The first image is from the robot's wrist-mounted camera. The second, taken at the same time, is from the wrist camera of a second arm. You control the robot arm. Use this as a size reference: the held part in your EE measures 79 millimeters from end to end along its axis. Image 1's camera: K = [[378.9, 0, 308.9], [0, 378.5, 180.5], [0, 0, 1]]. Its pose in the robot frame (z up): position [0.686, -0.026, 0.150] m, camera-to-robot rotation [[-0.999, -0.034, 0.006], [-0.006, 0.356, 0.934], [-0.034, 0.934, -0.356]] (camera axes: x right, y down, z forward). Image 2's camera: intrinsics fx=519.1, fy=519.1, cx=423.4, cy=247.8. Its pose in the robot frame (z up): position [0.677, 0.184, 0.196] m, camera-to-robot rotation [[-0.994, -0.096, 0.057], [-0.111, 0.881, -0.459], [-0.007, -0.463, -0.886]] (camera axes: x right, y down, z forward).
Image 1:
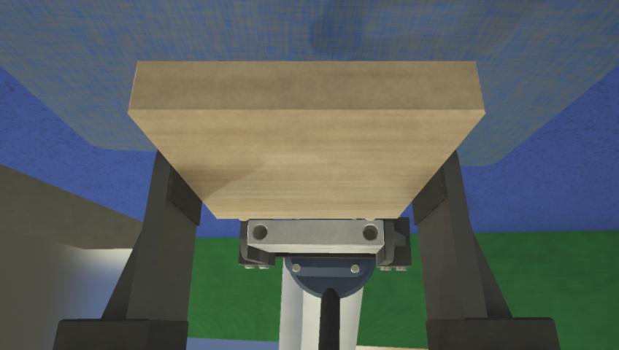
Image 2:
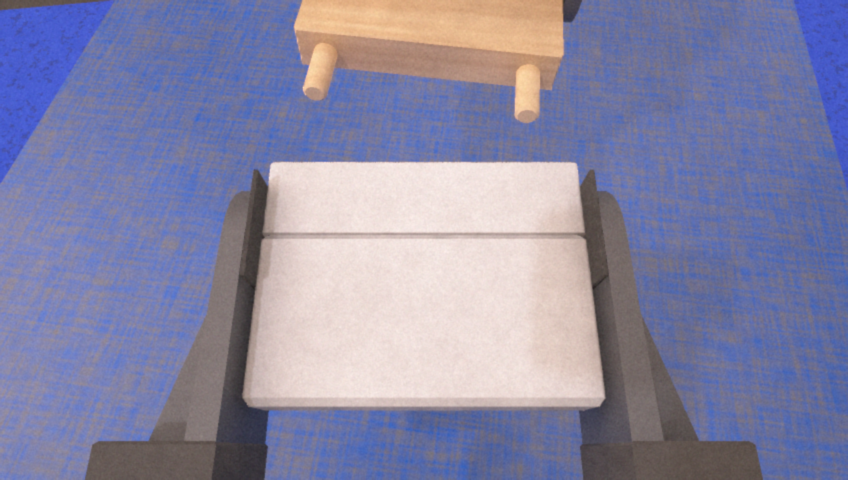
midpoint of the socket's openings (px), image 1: [314, 232]
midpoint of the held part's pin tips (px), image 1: [307, 214]
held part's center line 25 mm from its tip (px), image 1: [307, 191]
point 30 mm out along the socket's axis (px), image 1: [305, 221]
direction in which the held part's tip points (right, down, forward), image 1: [-0.01, 0.36, 0.93]
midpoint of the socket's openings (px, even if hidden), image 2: [423, 175]
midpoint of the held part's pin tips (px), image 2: [420, 105]
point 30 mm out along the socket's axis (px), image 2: [423, 51]
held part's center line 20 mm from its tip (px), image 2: [430, 39]
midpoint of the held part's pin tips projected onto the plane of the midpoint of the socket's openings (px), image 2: [419, 185]
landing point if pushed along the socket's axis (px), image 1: [312, 222]
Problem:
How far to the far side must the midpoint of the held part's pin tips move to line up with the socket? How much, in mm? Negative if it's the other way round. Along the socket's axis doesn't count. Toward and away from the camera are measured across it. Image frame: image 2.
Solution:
-4
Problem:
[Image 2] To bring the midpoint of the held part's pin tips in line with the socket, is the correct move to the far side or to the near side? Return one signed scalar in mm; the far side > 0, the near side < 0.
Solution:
-4
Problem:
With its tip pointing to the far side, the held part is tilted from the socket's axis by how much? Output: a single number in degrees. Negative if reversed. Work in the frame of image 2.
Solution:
-6
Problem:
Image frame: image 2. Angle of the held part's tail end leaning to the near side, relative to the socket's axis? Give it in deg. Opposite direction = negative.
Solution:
-6
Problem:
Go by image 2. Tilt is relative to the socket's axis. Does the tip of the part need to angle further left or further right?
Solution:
Further right
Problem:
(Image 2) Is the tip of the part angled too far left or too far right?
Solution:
Too far left
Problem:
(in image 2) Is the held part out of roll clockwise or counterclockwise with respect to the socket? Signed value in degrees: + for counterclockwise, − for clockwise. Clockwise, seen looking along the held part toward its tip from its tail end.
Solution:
1
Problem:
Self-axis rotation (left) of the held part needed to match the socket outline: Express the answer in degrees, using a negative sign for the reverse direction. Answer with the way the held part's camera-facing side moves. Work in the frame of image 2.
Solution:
1
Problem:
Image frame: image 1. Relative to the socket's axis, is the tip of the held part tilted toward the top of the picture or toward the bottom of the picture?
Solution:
down
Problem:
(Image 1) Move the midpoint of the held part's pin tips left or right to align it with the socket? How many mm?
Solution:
right, 1 mm
